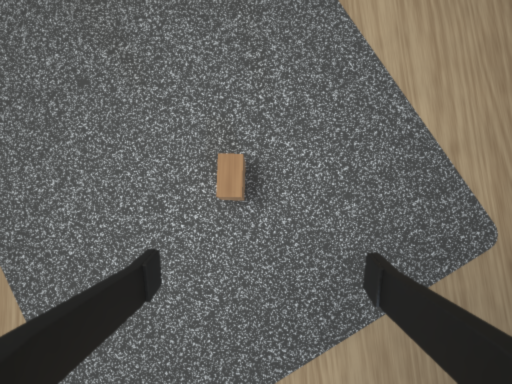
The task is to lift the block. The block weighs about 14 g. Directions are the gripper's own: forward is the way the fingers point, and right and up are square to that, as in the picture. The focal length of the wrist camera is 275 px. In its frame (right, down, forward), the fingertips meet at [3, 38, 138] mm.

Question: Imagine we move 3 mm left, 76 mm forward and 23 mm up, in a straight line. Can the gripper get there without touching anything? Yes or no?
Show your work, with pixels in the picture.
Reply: Path of the gripper's tip: [261, 268] to [258, 190]
Height above the table: 108 mm to 45 mm
Nothing is in the way.
Answer: Yes
